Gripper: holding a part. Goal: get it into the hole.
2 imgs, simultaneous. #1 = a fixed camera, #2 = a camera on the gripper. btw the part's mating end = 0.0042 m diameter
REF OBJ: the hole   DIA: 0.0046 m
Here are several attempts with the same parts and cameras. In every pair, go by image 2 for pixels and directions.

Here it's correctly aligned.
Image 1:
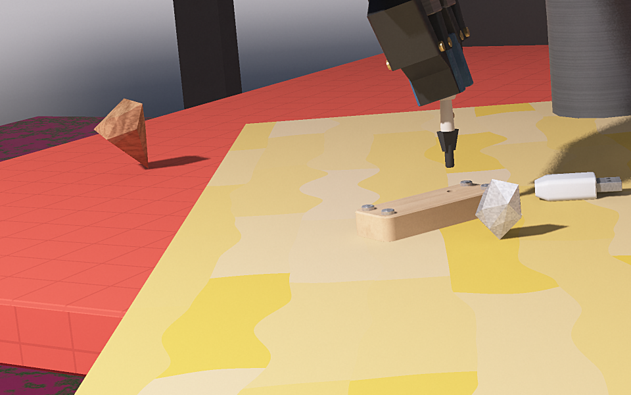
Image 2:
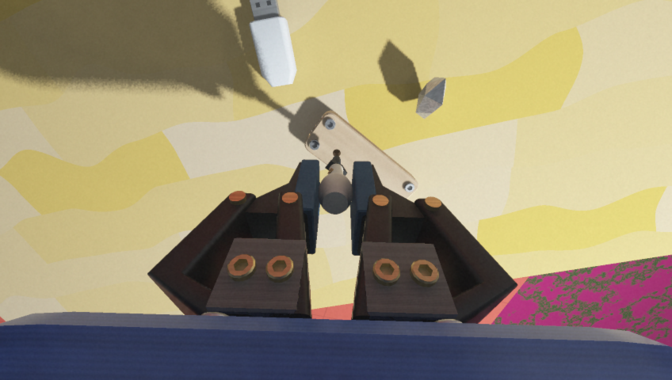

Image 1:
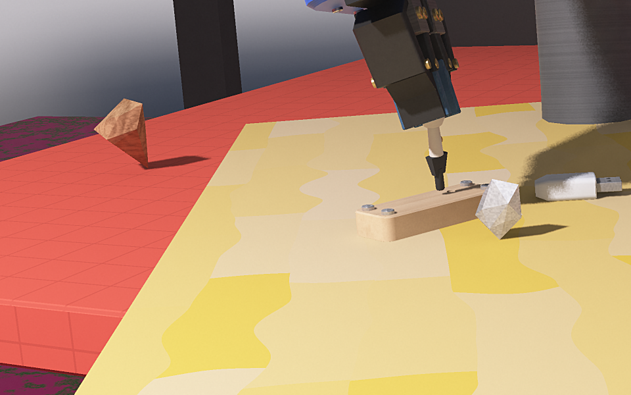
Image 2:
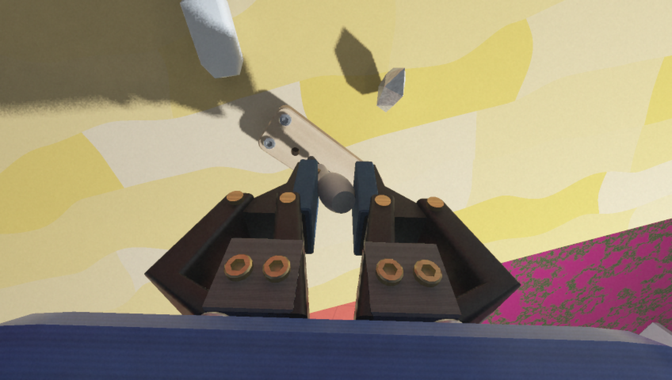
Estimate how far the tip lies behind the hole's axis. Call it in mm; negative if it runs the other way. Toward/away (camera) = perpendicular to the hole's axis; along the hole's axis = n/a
3
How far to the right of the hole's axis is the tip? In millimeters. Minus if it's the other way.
8
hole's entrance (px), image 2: (295, 151)
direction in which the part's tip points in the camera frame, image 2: [-0.31, -0.40, 0.86]

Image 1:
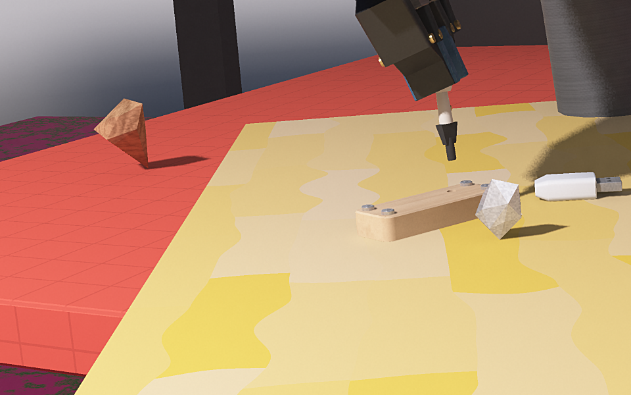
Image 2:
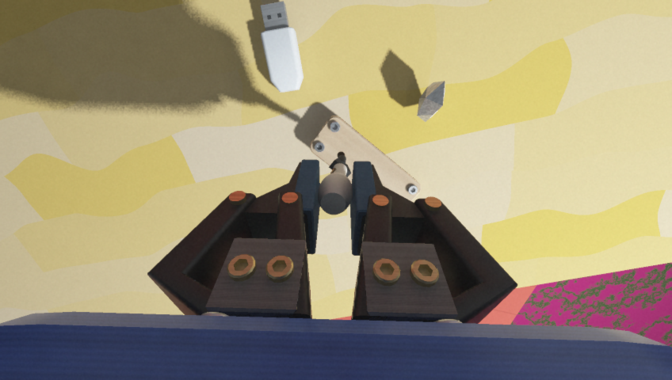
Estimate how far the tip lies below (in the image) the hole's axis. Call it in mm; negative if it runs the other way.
-1
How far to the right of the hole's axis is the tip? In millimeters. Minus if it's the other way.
0
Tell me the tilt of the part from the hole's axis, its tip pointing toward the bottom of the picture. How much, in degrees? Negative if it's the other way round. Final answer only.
-6
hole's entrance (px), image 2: (341, 155)
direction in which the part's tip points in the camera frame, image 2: [0.09, -0.43, 0.90]

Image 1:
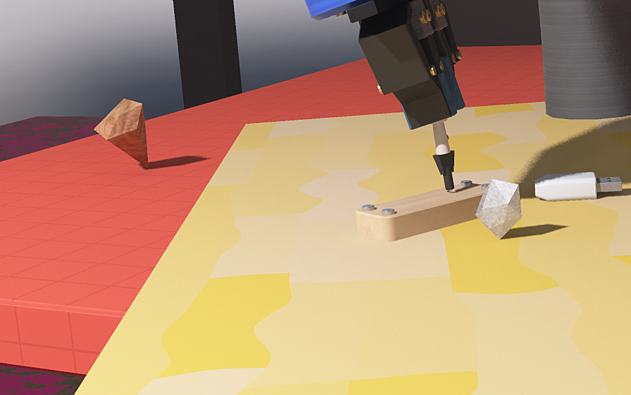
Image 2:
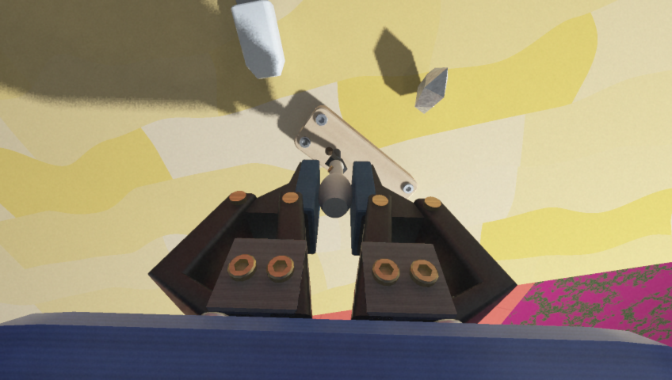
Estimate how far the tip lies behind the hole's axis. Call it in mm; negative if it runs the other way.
-1
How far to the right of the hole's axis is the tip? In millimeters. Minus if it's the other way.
4
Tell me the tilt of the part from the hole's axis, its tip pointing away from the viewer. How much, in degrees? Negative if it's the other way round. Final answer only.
-7
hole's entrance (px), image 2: (329, 151)
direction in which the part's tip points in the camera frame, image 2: [0.01, -0.52, 0.86]

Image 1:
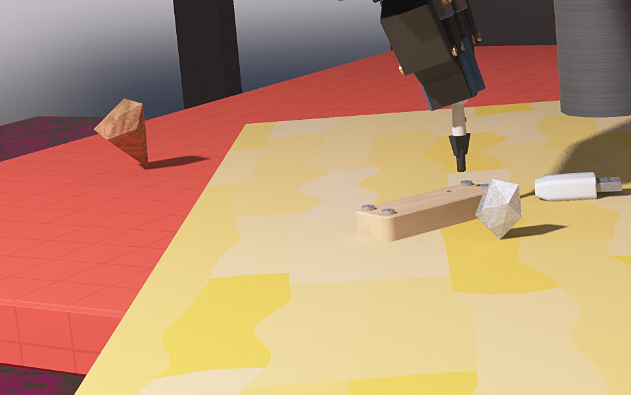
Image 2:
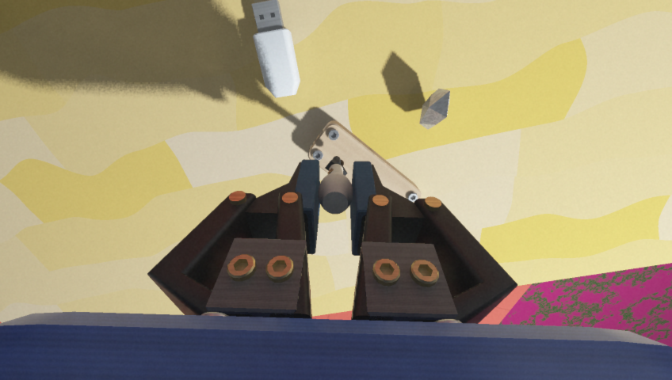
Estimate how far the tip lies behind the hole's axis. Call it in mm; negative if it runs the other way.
-5
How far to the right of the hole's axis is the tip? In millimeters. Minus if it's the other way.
-2
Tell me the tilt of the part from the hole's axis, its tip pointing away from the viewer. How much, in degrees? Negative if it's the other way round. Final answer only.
0
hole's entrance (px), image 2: (340, 163)
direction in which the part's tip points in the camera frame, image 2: [0.01, -0.41, 0.91]
